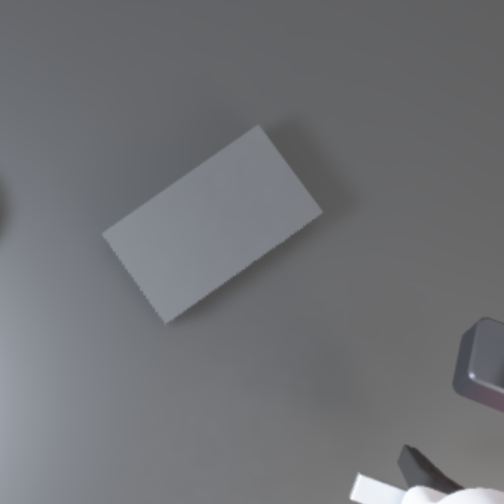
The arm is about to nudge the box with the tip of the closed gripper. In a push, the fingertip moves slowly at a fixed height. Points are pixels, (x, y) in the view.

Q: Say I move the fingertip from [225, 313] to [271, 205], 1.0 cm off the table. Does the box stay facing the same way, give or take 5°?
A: No.
